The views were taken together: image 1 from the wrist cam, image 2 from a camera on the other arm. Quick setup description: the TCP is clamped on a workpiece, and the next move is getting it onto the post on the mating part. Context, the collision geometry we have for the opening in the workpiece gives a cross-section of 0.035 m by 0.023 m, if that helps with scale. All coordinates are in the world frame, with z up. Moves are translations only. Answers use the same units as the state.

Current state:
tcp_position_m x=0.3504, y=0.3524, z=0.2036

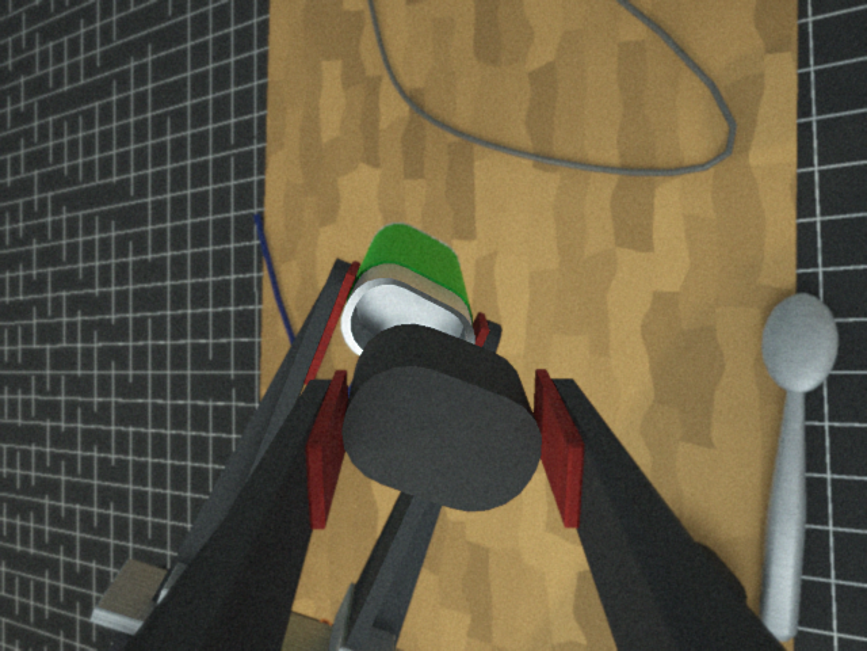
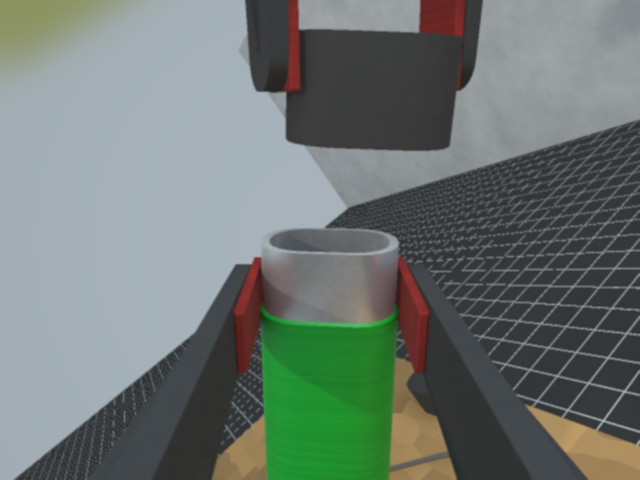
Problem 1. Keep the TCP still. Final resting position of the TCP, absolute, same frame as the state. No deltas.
x=0.3504, y=0.3524, z=0.2036
